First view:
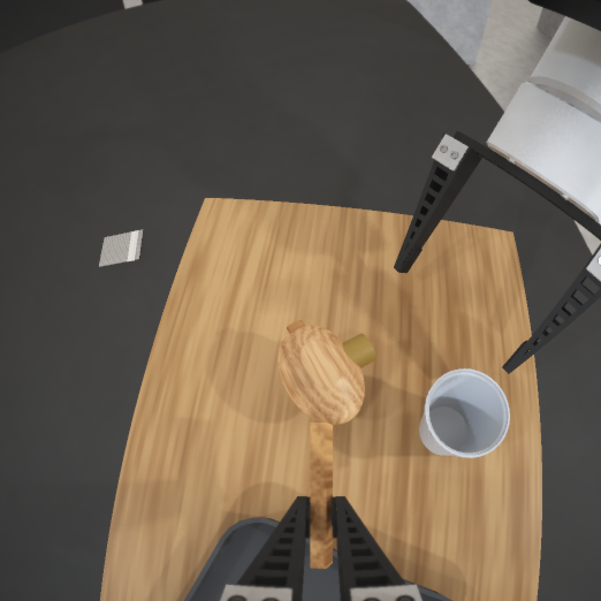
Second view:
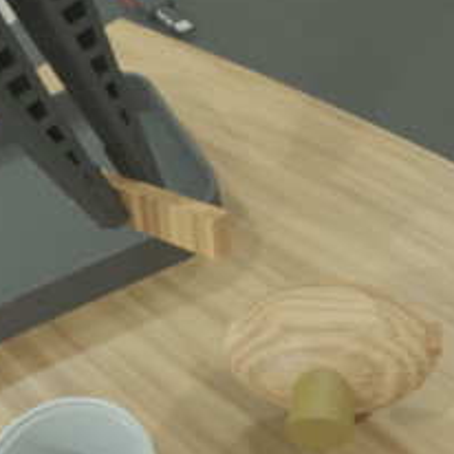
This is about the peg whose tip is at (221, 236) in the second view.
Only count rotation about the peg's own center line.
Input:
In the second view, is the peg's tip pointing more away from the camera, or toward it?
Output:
toward

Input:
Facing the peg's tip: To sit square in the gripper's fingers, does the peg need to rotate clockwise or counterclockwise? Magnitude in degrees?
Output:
counterclockwise, 15°

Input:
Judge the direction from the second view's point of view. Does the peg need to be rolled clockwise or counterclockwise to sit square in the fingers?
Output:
counterclockwise

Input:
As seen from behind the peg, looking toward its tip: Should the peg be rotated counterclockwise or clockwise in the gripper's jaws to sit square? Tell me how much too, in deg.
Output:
clockwise, 15°
